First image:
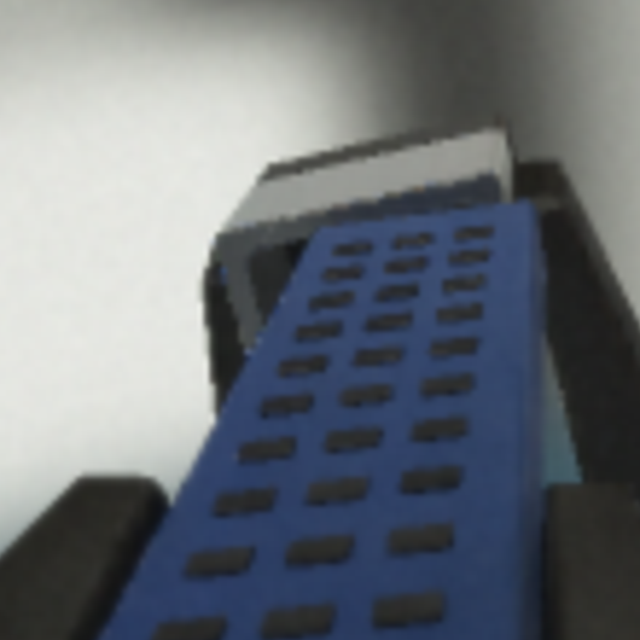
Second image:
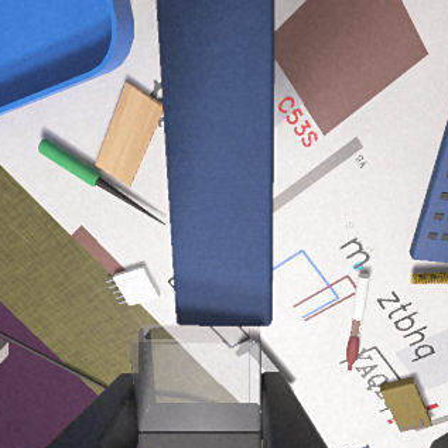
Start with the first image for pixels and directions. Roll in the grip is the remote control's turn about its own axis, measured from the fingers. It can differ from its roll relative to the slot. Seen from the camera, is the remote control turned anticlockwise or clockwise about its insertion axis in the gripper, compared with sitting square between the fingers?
Anticlockwise
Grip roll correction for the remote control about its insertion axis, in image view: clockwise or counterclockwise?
clockwise
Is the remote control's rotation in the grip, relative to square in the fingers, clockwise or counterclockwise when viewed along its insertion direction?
Counterclockwise
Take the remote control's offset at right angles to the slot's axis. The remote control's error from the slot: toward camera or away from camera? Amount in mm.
Toward camera, 6.3 mm.
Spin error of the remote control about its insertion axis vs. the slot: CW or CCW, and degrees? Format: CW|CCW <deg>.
CW 5.1
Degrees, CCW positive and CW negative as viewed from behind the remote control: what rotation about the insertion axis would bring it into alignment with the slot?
5.1°
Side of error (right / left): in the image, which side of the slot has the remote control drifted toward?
Right
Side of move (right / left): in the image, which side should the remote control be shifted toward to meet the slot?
Left
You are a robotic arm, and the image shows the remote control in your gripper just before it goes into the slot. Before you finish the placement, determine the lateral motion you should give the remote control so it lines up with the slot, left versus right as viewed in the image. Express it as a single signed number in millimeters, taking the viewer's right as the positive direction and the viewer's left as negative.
-6.9 mm
